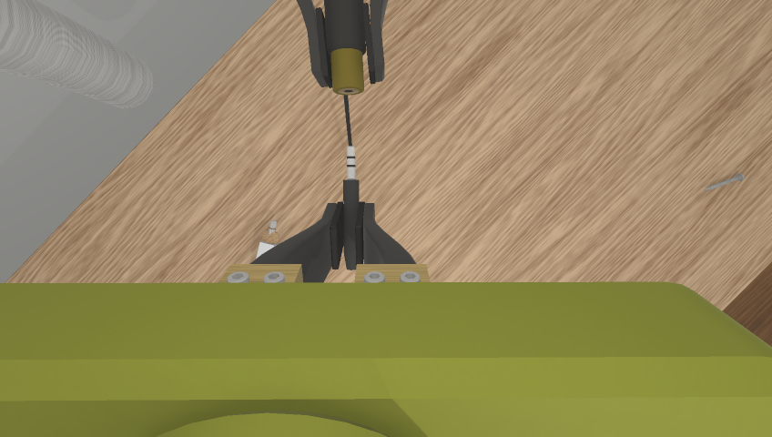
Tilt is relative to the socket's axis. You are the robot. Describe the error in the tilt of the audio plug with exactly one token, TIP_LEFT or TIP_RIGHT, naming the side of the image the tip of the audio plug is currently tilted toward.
TIP_RIGHT
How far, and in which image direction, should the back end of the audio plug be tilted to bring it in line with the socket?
3° to the right
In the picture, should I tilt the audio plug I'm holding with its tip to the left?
Yes
